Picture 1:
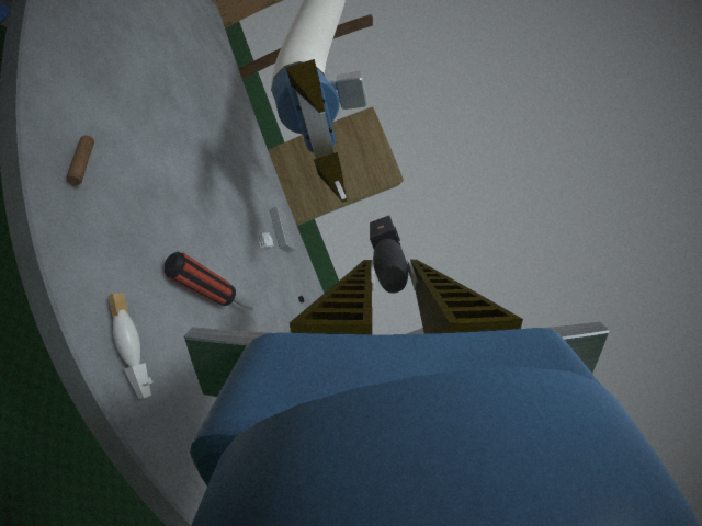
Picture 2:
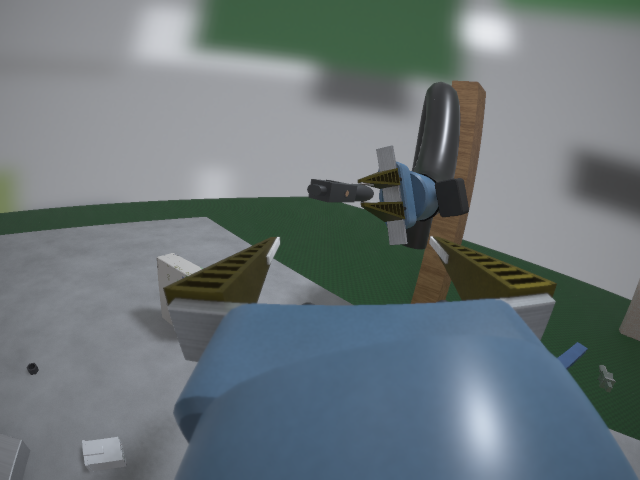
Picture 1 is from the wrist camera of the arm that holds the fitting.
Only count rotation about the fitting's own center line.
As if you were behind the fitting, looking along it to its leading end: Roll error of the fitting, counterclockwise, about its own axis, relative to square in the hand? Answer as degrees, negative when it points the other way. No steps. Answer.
20.5
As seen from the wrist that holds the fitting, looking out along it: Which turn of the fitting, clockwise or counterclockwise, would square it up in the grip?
Clockwise
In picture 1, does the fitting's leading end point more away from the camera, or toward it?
Away
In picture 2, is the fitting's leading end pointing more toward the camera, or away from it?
Toward
